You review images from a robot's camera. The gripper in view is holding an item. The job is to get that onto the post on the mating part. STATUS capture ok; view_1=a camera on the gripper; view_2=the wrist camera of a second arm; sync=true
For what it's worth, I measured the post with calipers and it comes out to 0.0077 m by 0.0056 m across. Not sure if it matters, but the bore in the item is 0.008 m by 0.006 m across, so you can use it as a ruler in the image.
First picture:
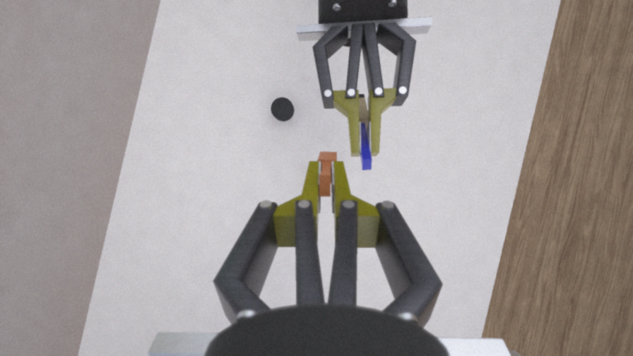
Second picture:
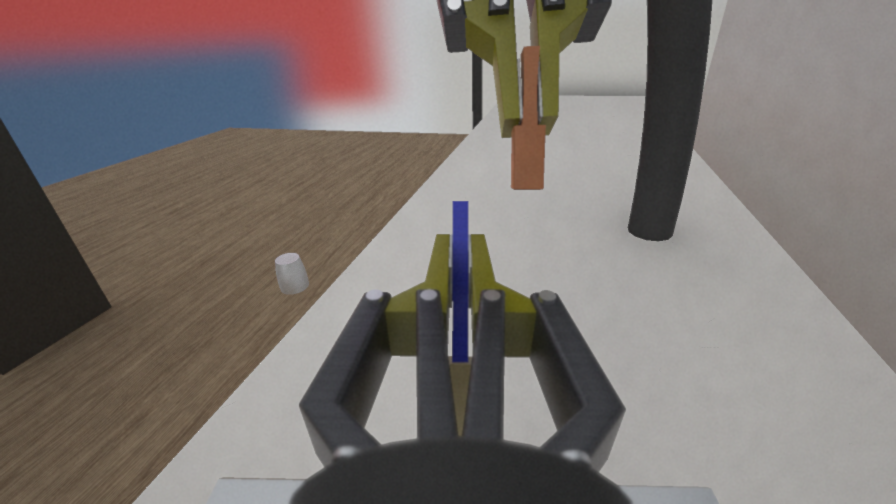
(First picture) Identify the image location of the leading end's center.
(328, 161)
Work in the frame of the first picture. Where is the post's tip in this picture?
(366, 164)
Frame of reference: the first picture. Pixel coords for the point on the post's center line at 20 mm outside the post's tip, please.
(369, 183)
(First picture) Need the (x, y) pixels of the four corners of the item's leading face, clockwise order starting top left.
(319, 151), (337, 151), (336, 171), (319, 171)
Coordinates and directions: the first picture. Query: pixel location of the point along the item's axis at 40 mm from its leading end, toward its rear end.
(325, 182)
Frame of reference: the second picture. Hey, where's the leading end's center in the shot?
(526, 188)
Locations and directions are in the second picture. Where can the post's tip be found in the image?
(460, 202)
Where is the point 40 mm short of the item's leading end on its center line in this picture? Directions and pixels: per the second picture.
(529, 67)
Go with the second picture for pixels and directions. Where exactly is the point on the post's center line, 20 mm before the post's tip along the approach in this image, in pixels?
(460, 149)
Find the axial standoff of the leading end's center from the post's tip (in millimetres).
4.0 mm
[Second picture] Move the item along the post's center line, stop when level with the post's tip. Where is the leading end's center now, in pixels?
(526, 200)
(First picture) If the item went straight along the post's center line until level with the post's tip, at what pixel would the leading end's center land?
(328, 158)
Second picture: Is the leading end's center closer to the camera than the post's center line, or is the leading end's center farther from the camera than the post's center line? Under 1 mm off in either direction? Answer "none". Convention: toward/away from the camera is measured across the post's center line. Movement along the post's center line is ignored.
closer
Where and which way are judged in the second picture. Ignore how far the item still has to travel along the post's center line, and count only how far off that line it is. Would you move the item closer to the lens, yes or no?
No
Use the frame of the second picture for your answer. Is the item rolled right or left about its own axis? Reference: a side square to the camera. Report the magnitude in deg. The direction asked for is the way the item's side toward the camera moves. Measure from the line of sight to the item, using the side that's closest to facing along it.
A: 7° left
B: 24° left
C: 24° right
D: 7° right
D
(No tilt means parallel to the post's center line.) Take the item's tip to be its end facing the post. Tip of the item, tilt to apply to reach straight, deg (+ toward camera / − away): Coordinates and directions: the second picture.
16°
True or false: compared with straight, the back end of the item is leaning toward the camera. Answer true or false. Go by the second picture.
true
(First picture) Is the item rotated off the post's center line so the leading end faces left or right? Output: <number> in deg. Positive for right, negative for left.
-1
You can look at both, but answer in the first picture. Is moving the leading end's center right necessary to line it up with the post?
yes
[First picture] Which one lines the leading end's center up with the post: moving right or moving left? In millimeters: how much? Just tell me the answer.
right, 23.2 mm
